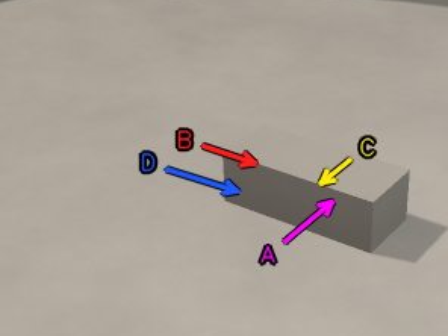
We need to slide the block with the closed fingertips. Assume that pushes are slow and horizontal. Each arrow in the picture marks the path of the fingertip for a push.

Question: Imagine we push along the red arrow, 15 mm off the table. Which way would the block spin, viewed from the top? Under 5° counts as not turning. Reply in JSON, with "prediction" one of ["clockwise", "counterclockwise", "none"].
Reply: {"prediction": "none"}
